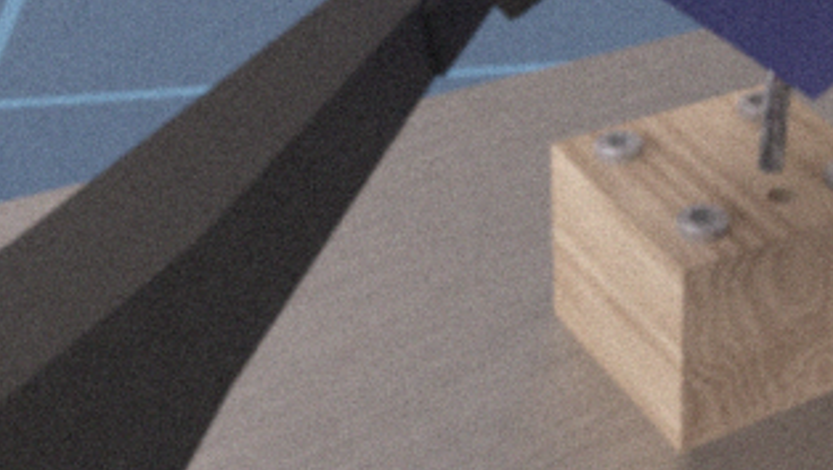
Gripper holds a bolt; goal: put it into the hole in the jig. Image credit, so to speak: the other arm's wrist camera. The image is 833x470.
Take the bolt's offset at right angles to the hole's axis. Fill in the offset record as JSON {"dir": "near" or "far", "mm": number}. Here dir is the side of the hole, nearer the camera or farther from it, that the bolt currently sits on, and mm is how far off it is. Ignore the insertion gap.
{"dir": "far", "mm": 1.2}
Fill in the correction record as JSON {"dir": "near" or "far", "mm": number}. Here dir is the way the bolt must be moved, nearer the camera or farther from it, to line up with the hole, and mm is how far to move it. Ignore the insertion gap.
{"dir": "near", "mm": 1.2}
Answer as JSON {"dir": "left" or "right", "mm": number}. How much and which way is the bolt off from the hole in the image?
{"dir": "left", "mm": 1.4}
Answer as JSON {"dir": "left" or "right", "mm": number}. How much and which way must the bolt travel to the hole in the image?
{"dir": "right", "mm": 1.4}
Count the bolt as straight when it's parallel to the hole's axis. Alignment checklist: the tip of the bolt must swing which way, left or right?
right
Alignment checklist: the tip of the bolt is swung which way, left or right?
left
